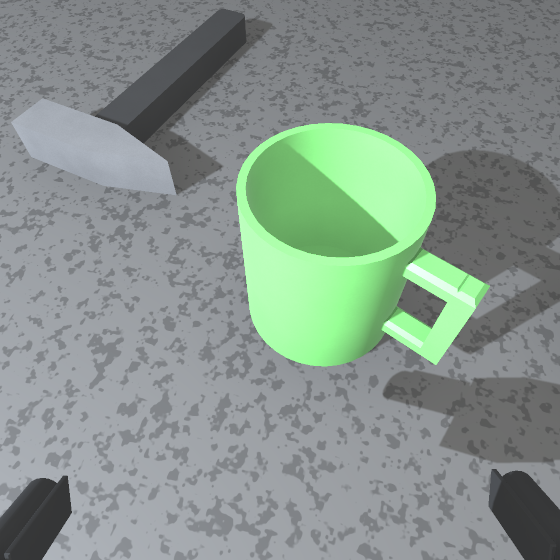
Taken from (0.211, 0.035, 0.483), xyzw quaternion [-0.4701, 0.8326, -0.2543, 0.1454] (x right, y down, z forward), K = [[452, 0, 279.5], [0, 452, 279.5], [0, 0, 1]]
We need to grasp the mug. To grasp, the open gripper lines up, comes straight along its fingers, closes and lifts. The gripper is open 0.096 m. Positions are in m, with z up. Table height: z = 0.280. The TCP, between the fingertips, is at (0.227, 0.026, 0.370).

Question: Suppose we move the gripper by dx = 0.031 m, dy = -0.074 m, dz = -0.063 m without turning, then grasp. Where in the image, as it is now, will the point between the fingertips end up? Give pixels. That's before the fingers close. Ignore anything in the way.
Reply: (392, 349)

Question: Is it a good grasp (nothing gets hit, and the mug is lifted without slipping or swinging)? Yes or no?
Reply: No
